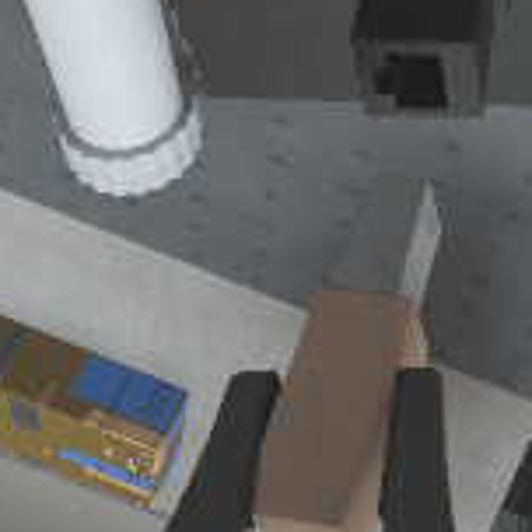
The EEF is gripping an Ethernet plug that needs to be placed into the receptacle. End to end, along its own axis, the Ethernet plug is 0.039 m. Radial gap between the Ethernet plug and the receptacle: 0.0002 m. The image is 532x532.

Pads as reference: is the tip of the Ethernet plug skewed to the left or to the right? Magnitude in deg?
8.9 degrees right
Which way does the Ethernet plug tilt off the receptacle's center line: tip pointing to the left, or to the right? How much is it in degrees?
6.9 degrees right
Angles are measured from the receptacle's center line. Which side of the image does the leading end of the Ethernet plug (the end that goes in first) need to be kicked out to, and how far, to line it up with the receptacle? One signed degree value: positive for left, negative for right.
6.9°
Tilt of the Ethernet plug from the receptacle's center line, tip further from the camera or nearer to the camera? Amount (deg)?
1.8 degrees nearer
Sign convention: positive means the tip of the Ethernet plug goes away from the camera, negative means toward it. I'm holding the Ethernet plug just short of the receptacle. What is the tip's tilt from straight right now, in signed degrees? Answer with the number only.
-1.8
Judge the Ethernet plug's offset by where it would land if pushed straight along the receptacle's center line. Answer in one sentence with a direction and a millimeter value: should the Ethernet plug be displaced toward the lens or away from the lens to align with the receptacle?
It should be displaced 4 mm toward the lens.
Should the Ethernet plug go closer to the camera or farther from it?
Closer
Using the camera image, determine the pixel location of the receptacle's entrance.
x=418, y=82
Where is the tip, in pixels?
x=409, y=201
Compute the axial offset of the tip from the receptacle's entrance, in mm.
15
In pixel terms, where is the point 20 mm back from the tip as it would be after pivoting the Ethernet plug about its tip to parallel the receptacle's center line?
x=383, y=359
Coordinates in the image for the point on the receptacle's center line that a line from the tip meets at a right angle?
x=400, y=184
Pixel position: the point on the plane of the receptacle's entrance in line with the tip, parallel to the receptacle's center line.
x=426, y=99
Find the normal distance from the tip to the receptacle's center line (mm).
4
